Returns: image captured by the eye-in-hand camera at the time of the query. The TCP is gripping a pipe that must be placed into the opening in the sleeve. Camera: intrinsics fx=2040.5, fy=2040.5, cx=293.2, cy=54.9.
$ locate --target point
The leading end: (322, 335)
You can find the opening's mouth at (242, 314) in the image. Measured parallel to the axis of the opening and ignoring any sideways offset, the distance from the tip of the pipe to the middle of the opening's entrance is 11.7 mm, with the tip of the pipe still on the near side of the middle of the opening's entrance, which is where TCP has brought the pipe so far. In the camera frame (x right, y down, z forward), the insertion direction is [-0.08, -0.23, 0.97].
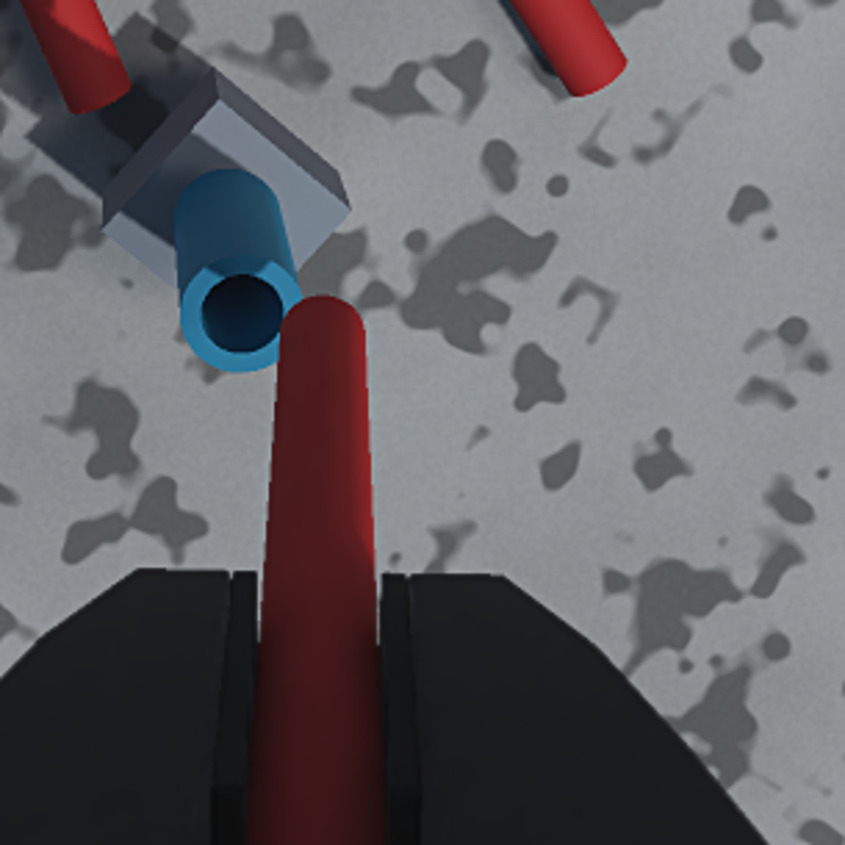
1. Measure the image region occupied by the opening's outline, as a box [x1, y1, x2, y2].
[200, 274, 283, 353]
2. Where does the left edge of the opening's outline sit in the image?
(201, 322)
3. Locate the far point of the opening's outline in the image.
(250, 352)
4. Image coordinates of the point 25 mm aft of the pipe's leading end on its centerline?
(321, 452)
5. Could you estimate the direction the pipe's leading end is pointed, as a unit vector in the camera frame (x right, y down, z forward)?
[0.02, -0.23, 0.97]
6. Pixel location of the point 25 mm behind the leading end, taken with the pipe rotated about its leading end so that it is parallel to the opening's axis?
(352, 451)
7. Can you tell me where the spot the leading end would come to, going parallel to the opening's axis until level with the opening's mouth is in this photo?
(311, 291)
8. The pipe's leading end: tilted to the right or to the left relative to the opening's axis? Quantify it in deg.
6° right
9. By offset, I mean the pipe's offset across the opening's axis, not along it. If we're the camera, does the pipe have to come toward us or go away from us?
away from us
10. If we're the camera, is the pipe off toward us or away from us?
toward us
